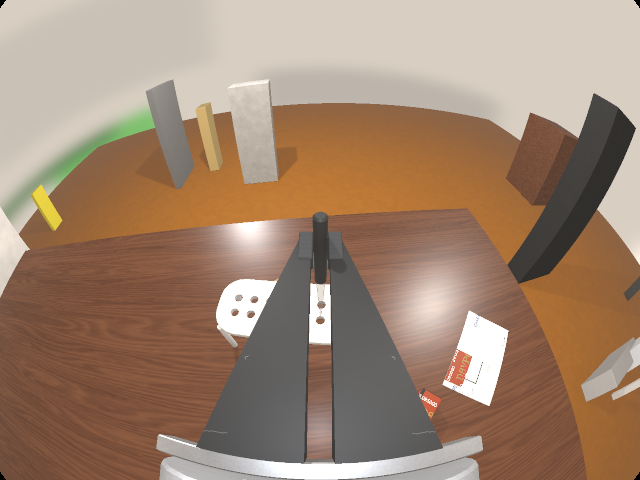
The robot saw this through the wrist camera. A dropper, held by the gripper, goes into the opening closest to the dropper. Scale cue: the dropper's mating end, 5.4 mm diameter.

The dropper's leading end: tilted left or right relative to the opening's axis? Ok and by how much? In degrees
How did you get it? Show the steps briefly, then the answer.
Leading end at (320, 315)
50 mm back along its center line: (320, 273)
If it were straight, that would be at (320, 273)
The difference has a component of 0.3 px left
At about 1.85 px/mm, that's 0.3 / 1.85 = 0.2 mm
Its top leans asin(0.2 / 50) = 0° that way
Answer: 0 deg
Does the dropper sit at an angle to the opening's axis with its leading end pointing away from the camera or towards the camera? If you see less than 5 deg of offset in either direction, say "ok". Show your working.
If it were straight, the dropper would be seen about 27° from end-on
It's seen about 27° from end-on
Its top leans 27 - 27 = 0°
Answer: ok
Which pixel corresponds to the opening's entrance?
(320, 320)
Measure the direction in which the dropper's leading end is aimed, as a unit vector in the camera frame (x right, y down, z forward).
[0.00, 0.70, 0.71]
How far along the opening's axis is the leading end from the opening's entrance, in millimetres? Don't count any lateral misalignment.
5.0 mm
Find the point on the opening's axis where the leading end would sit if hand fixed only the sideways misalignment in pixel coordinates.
(320, 317)
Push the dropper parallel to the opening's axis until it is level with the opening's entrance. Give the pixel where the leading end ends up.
(320, 318)
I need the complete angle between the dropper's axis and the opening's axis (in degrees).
0 deg
